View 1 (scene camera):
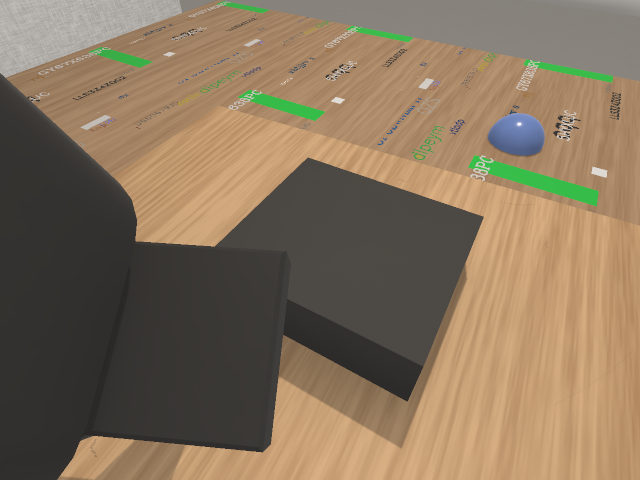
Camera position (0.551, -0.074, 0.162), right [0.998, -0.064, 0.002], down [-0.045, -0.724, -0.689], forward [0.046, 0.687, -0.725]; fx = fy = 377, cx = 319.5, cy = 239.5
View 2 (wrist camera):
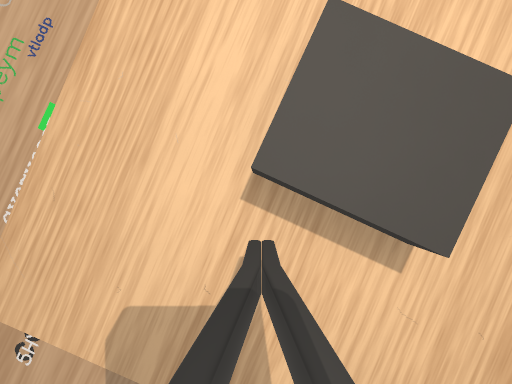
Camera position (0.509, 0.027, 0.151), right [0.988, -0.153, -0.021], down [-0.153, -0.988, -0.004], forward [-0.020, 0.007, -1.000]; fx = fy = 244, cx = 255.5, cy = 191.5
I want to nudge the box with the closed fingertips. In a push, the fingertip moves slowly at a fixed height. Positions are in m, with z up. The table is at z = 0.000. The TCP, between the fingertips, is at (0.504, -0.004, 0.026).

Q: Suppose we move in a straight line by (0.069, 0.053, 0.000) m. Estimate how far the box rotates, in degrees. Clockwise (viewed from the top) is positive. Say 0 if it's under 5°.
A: 0
